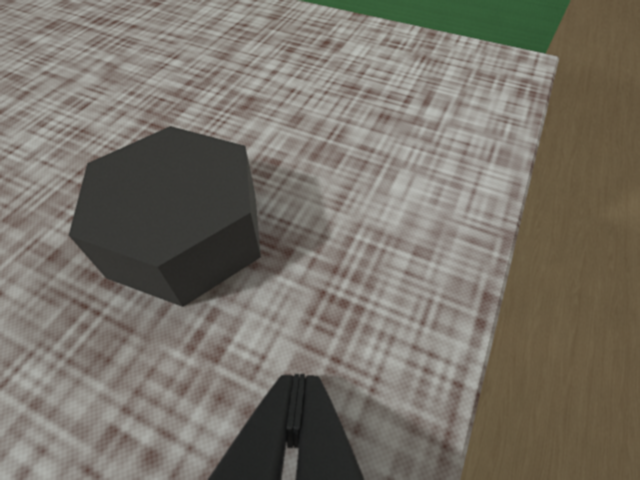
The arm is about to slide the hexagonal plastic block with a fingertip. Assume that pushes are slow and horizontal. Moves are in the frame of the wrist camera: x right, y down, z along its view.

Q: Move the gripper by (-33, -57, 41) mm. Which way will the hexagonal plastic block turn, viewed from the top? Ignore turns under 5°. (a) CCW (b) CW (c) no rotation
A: a

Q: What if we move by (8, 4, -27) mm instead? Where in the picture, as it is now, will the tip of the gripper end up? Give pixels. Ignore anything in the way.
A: (320, 424)
